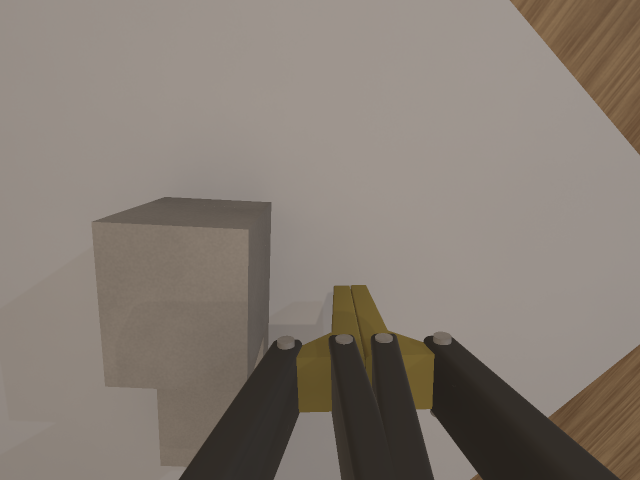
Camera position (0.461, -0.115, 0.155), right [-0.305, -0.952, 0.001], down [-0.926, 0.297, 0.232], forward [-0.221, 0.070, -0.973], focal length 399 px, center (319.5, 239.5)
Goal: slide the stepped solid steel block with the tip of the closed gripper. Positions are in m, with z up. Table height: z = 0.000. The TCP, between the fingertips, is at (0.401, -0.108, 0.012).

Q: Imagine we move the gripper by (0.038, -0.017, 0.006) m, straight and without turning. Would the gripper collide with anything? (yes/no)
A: no

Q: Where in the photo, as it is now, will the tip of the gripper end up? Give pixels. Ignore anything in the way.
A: (368, 199)
